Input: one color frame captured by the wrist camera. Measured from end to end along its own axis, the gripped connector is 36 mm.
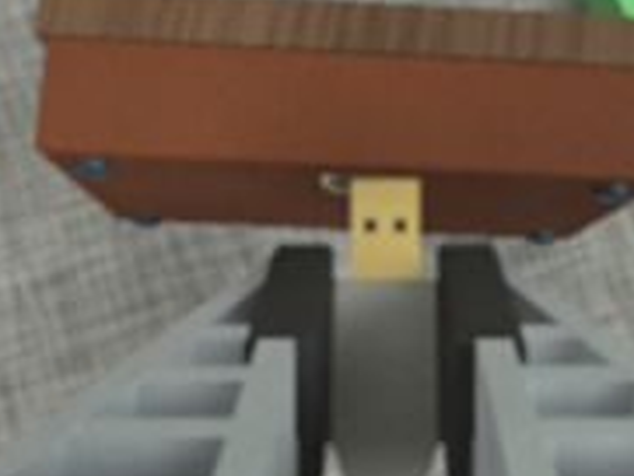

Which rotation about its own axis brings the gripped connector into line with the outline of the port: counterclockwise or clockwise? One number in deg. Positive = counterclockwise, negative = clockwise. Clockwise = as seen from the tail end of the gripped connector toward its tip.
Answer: -4
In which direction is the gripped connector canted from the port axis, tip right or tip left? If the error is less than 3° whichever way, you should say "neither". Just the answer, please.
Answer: neither
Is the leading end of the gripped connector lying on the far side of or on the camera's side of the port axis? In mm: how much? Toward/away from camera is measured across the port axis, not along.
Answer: Can't tell exactly from this view: somewhere between 11 mm to the camera's side and 0 mm. I'd look again from closer, or from another side.
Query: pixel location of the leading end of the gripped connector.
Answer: (385, 184)
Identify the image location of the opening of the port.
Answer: (362, 184)
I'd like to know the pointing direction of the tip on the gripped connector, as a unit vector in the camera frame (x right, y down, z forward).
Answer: [0.00, -0.97, 0.24]
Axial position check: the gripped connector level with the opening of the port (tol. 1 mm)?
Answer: yes
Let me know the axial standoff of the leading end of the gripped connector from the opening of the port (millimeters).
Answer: 0
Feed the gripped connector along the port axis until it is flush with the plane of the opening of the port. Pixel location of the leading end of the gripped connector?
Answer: (385, 181)
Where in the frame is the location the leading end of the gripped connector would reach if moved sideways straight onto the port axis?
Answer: (362, 186)
